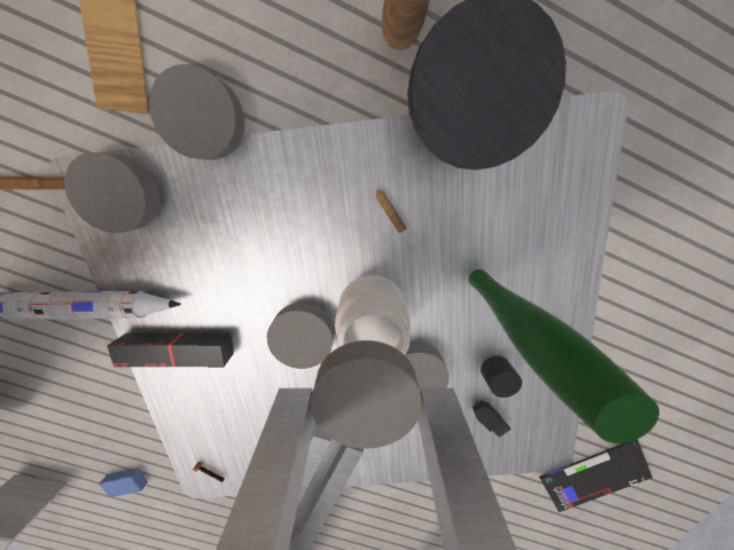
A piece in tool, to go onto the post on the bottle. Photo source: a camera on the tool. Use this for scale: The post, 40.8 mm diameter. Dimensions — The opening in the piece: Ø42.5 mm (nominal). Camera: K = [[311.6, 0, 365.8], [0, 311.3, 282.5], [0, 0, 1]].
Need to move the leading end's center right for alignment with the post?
Yes
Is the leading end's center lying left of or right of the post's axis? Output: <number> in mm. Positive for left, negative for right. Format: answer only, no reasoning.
+4.0
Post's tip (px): [373, 341]
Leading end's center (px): [366, 383]
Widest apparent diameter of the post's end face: 70 px
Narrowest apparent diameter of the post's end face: 61 px
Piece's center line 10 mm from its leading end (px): [366, 399]
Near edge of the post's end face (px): [372, 309]
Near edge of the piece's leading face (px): [365, 339]
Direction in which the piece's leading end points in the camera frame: [0.00, -0.34, 0.94]
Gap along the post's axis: 36.1 mm
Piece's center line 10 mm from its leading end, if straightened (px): [366, 399]
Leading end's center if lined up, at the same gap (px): [375, 383]
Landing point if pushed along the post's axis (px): [366, 342]
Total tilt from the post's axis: 0°
